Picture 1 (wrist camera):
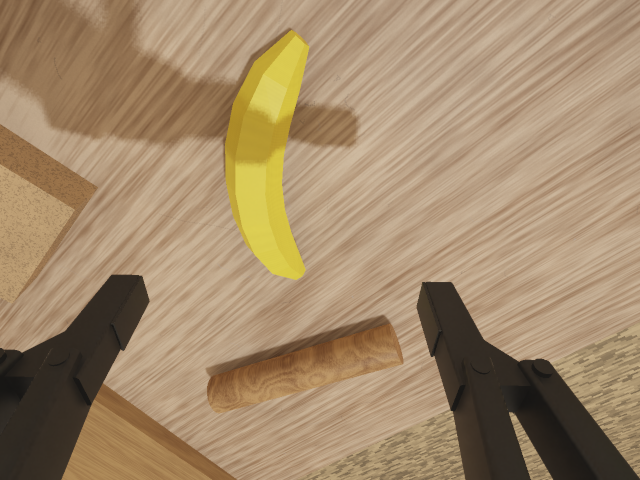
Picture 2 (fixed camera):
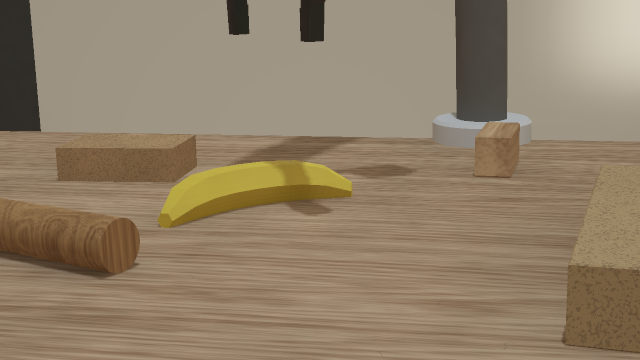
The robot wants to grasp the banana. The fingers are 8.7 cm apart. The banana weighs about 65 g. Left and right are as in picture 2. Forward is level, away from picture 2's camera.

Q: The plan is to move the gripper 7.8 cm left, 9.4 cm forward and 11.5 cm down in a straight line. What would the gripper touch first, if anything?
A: The sponge
